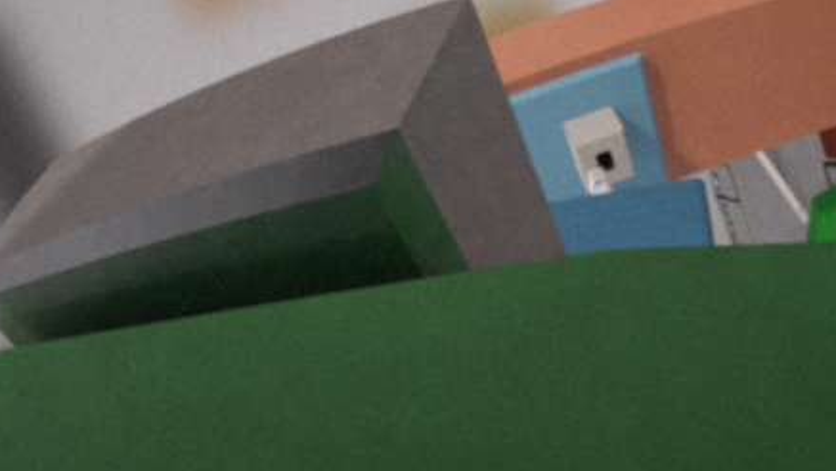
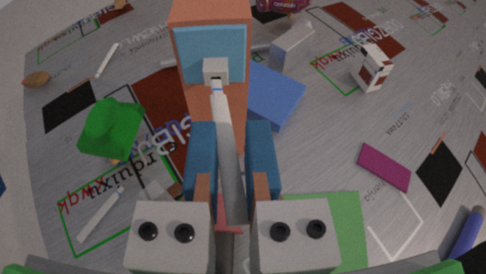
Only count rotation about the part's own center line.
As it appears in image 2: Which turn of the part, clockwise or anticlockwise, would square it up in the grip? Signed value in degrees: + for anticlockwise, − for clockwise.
12
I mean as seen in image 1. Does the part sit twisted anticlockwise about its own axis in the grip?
no
